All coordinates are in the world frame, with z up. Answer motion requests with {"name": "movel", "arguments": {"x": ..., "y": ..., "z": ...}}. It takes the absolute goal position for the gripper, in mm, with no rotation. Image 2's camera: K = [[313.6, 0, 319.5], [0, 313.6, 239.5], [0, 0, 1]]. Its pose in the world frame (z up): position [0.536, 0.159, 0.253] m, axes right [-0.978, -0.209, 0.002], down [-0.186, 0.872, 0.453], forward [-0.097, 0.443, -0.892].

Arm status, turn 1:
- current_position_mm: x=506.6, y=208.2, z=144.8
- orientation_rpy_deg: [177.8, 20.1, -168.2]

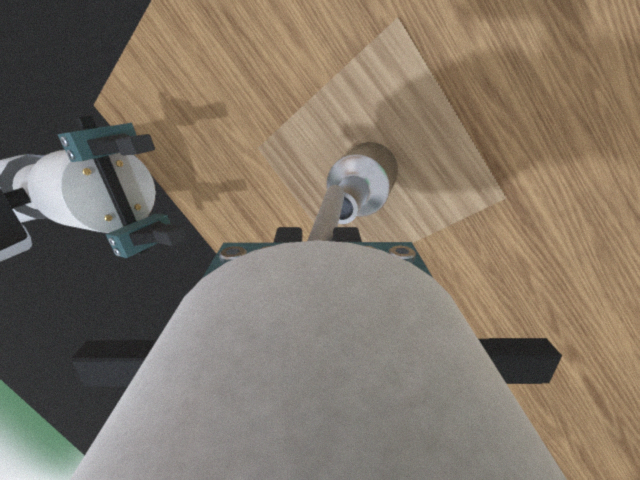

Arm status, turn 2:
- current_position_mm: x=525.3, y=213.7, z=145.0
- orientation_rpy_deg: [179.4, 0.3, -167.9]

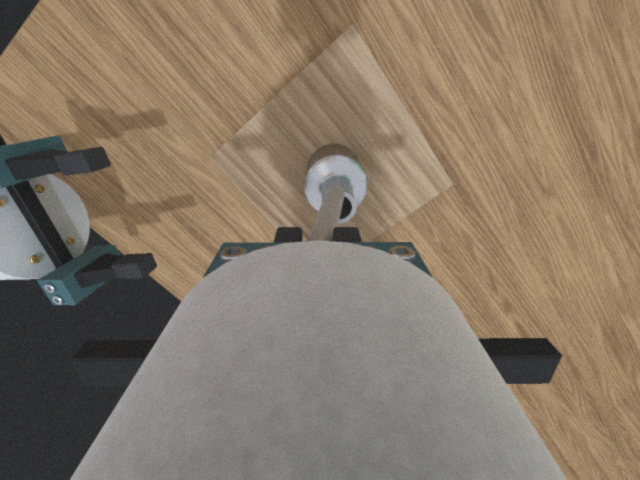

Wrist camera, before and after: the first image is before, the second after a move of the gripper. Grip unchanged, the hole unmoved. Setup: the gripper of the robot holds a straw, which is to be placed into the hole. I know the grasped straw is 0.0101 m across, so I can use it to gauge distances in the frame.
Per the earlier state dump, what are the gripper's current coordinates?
x=525.3, y=213.7, z=145.0
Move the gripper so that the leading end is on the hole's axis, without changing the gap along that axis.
{"name": "movel", "arguments": {"x": 520.9, "y": 222.1, "z": 145.0}}
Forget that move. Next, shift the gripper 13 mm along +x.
{"name": "movel", "arguments": {"x": 538.3, "y": 213.7, "z": 145.0}}
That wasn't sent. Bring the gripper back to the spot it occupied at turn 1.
{"name": "movel", "arguments": {"x": 506.6, "y": 208.2, "z": 144.8}}
